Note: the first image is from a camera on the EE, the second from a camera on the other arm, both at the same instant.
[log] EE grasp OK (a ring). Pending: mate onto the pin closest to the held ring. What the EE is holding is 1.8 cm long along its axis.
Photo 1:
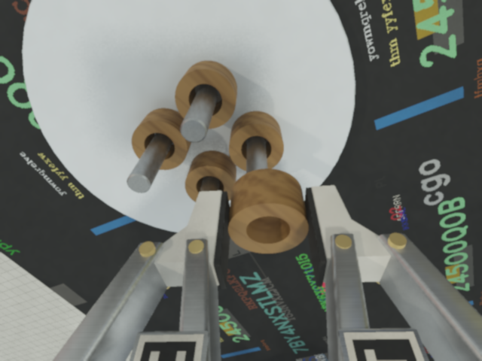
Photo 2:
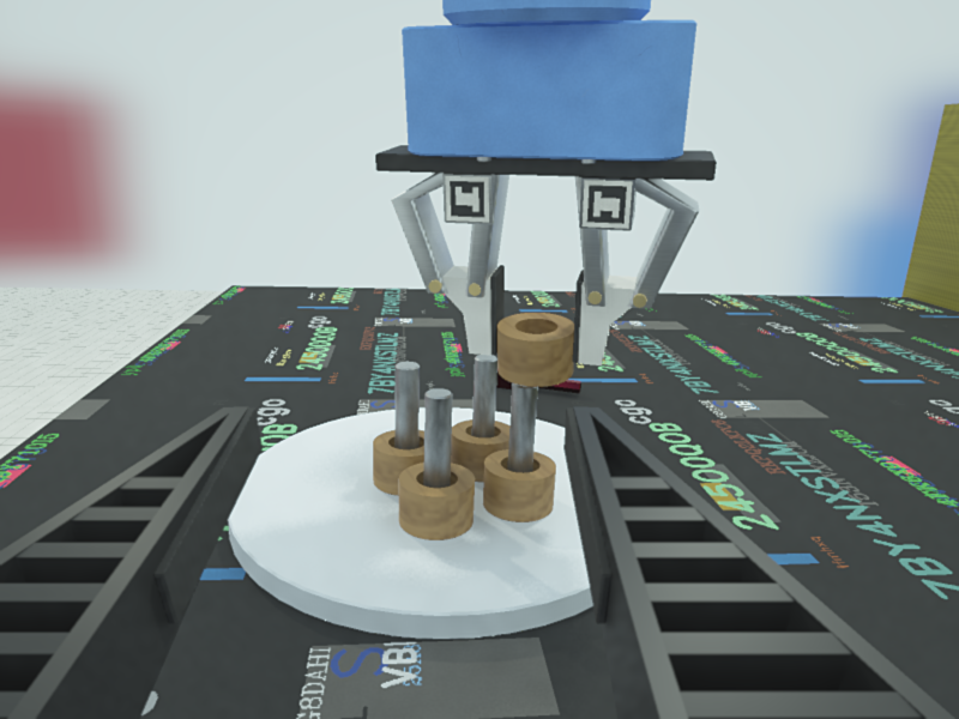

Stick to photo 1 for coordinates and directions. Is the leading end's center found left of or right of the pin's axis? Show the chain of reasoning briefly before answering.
Leading end at (266, 195), pin at (257, 188)
Gap along the axis ≈ 5.5 mm
Pushed straight on, it lands at (265, 187)
Its miss has a component of 8.5 px right
Scale that way ≈ 2.37 px/mm
Offset = 8.5 / 2.37 = 3.6 mm
Final answer: Right
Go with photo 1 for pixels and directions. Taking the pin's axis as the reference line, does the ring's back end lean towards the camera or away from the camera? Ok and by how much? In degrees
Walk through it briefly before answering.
If it were straight, the ring would be seen about 37° from end-on
It's seen about 45° from end-on
Its back end leans 45 - 37 = 8° away from the camera, so its leading end points towards the camera
Final answer: Away, 8°
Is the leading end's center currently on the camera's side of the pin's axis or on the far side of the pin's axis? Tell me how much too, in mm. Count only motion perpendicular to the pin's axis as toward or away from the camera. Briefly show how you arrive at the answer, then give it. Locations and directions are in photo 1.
Photo 1: leading end at (266, 195), pin at (257, 188)
Photo 2: leading end at (535, 370), pin at (525, 382)
Let g be the gap along the axis, d the offset away from photo 1's camera, and s the offset to the right in photo 1
s ≈ 3.6 mm
In photo 1 it looks 3.0 mm out along the axis: 0.58 g + 0.81 d - 0.02 s = 3.0
In photo 2 it looks 5.0 mm out along the axis: 0.95 g - 0.31 d - 0.06 s = 5.0
Solving: g = 5.5 mm, d = -0.1 mm
Final answer: Camera's side, 0.1 mm
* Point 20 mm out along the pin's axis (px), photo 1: (258, 219)
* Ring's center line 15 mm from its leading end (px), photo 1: (267, 224)
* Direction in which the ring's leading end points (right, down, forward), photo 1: [0.02, -0.67, 0.74]
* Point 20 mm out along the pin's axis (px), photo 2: (528, 332)
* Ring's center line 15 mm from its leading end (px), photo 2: (536, 333)
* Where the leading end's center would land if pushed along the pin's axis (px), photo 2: (534, 383)
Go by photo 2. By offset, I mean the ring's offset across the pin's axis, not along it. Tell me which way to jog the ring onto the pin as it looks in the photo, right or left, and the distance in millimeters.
Left, 3.5 millimeters
